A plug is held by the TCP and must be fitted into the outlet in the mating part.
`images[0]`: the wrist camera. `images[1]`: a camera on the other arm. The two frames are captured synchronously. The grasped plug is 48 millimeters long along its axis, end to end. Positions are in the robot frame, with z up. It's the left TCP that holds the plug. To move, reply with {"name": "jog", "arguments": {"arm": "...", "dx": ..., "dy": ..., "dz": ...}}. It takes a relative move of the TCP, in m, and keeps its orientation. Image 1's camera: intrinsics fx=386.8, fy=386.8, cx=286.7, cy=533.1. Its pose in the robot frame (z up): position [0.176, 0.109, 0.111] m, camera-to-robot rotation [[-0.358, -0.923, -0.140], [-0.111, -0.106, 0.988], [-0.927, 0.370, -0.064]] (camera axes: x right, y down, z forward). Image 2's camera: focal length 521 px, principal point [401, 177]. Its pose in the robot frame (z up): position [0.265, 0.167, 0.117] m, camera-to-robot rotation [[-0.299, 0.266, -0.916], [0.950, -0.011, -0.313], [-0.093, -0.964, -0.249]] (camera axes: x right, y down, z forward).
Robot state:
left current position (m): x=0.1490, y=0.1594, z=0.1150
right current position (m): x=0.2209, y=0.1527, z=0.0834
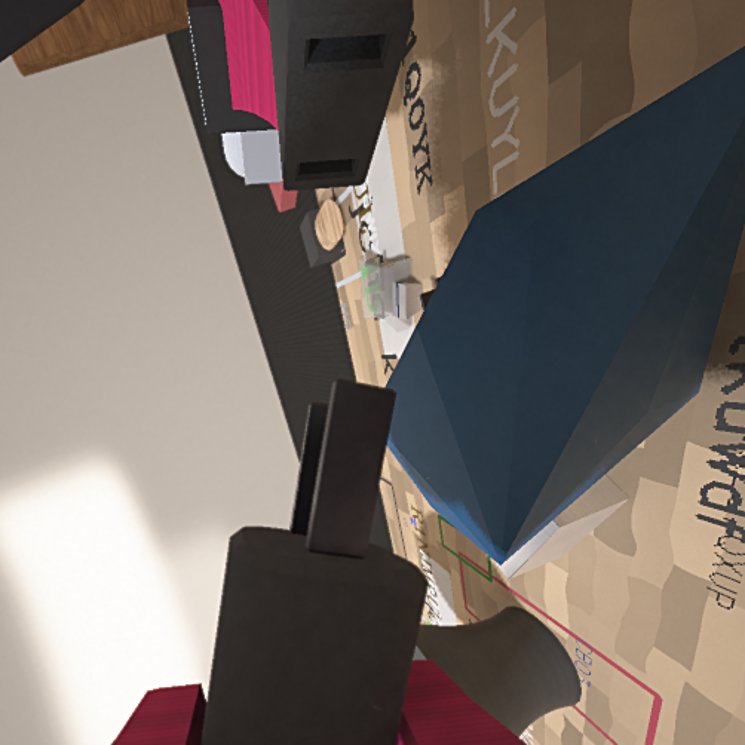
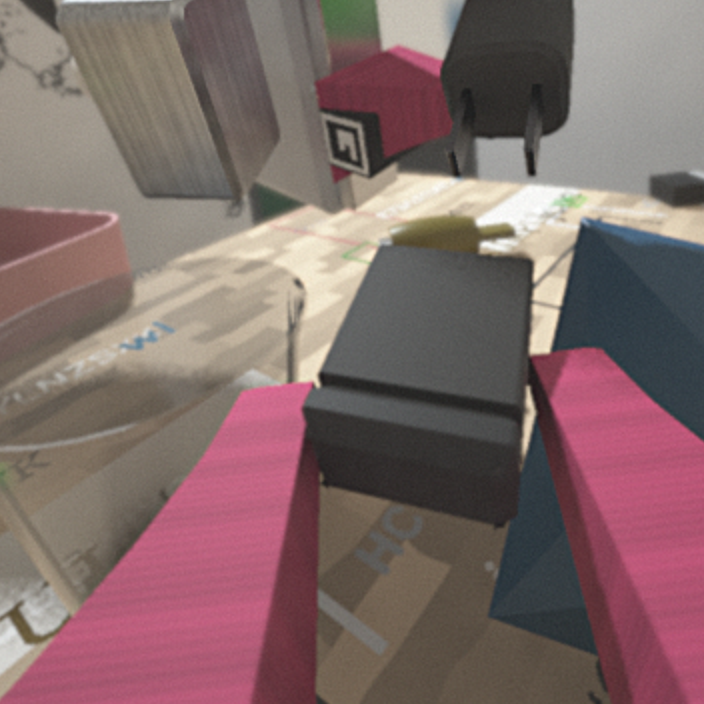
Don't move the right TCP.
{"name": "jog", "arguments": {"arm": "right", "dx": 0.0000, "dy": 0.0000, "dz": 0.0000}}
